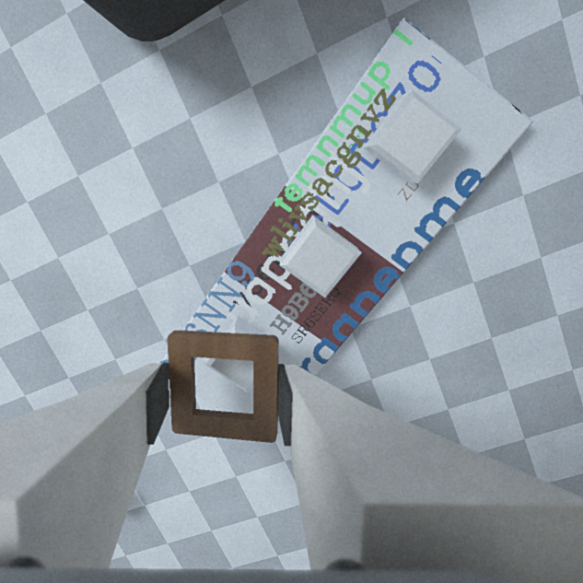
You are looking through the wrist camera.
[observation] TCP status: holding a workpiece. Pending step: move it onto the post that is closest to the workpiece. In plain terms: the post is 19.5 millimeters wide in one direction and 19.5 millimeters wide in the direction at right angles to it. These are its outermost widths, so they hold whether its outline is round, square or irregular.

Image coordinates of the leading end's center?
x=224, y=383
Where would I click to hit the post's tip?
x=240, y=362
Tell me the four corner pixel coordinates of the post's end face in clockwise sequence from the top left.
x=235, y=333, x=271, y=358, x=246, y=389, x=210, y=365
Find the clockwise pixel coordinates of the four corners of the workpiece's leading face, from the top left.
x=171, y=329, x=279, y=334, x=277, y=436, x=176, y=427
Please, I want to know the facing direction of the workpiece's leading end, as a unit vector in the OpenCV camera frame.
[0.18, -0.23, 0.96]
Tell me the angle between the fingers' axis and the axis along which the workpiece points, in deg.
12
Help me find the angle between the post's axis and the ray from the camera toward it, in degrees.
26
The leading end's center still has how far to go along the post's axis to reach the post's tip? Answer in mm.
13.7 mm
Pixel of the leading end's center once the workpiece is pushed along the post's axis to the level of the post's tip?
x=230, y=365
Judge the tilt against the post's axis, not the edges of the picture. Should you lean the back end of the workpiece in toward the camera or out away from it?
away
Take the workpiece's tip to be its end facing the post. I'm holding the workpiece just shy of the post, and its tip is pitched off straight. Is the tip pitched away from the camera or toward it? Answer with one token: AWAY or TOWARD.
AWAY
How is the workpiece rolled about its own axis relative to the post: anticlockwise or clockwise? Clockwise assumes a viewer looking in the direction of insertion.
anticlockwise
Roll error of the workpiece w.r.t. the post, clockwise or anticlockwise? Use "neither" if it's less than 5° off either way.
anticlockwise
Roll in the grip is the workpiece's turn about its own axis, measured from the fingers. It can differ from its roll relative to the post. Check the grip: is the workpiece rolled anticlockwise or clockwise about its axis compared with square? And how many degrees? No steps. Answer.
1° anticlockwise
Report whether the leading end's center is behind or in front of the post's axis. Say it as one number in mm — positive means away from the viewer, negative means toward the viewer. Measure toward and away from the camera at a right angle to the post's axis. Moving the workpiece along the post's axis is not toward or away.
2.4
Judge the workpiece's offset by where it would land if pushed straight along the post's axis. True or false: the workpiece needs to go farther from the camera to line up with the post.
False
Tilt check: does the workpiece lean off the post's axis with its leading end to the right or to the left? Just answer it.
right
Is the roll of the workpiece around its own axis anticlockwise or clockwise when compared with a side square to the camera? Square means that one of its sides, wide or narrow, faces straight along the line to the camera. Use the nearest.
anticlockwise
